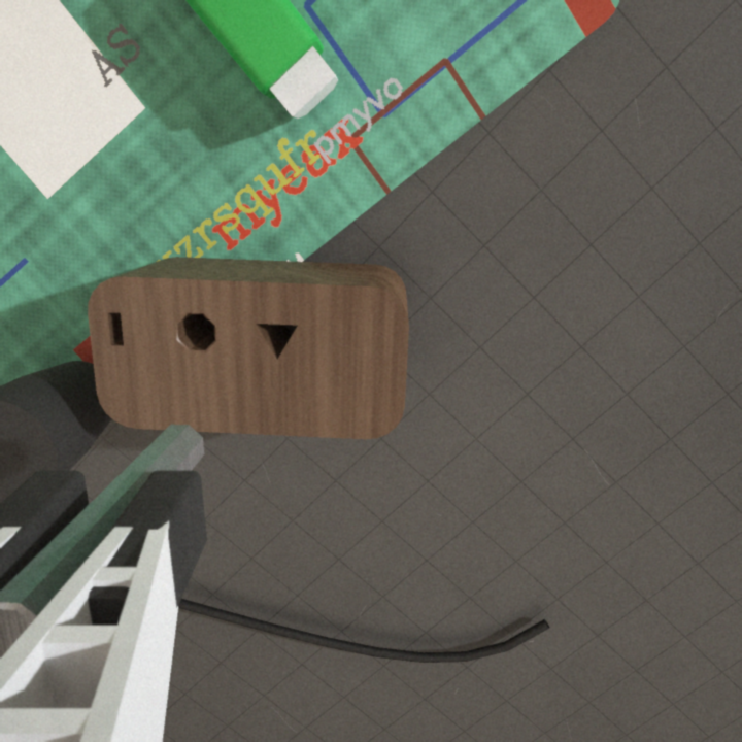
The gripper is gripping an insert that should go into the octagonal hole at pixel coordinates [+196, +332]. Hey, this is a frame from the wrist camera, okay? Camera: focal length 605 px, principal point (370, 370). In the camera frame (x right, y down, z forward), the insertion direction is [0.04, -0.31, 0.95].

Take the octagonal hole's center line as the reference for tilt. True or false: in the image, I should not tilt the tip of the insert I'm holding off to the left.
False
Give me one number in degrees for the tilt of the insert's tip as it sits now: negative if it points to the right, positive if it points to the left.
-2°
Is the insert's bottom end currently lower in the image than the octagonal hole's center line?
Yes
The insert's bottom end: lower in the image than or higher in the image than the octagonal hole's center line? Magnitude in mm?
Lower, 13.1 mm
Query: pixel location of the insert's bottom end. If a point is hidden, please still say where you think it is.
(183, 443)
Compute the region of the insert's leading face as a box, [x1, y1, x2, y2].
[163, 425, 202, 461]
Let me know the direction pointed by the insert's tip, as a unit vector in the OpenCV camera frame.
[0.08, -0.30, 0.95]
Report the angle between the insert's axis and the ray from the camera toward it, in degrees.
33°
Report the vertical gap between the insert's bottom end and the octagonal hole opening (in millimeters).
36.8 mm
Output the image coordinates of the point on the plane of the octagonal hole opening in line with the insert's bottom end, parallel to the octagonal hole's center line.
(231, 383)
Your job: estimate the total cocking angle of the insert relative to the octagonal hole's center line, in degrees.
2°
